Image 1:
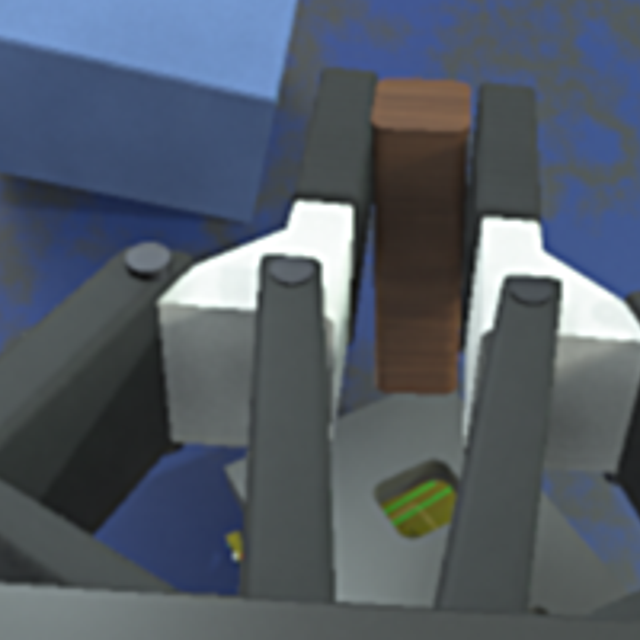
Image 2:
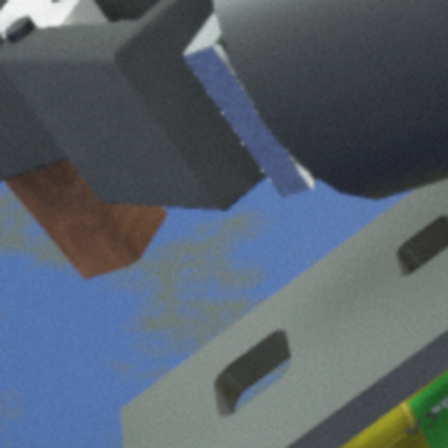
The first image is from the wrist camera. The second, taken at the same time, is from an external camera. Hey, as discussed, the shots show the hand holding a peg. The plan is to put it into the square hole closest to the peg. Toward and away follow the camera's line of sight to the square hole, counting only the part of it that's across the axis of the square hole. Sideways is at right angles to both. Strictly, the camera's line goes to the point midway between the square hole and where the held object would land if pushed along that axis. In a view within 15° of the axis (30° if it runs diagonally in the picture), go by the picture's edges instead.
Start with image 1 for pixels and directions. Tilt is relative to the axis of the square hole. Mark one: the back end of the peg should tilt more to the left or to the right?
left
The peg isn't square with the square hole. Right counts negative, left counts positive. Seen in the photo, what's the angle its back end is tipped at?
-4°
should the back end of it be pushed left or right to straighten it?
left
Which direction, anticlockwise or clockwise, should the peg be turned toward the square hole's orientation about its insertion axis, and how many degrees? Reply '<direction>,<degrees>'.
anticlockwise,32
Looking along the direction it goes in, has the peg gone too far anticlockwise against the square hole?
No
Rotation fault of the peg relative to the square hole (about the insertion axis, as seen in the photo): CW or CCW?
CW
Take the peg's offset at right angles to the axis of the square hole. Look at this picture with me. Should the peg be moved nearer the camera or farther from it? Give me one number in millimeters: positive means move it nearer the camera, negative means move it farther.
+2 mm
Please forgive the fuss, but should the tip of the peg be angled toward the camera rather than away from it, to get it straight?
Yes
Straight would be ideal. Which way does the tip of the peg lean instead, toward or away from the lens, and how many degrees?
Away from the lens, 2°
